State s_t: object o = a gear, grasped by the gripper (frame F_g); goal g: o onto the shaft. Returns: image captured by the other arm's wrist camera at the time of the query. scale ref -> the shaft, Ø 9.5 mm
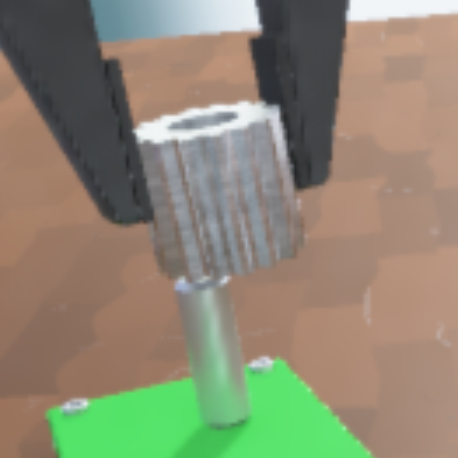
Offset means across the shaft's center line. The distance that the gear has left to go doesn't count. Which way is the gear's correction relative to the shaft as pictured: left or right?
Left
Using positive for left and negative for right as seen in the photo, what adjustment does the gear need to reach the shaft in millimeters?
+6.2 mm
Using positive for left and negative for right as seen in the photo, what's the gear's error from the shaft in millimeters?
-6.2 mm
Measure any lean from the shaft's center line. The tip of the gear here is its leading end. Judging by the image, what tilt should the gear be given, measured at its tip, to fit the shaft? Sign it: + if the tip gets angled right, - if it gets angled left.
-3°
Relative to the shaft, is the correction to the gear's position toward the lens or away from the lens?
Away from the lens
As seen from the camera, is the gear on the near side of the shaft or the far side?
near
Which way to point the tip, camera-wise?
Toward the camera.
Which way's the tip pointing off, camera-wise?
Away from the camera.
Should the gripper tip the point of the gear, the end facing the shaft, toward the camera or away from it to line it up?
Toward the camera
